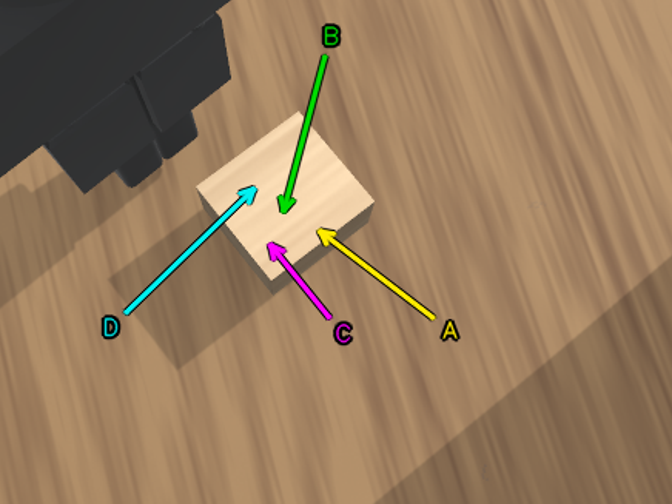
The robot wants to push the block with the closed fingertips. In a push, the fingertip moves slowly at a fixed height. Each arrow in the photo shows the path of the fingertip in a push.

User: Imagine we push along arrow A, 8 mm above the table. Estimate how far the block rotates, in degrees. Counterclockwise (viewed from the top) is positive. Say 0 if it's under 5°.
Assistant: 0
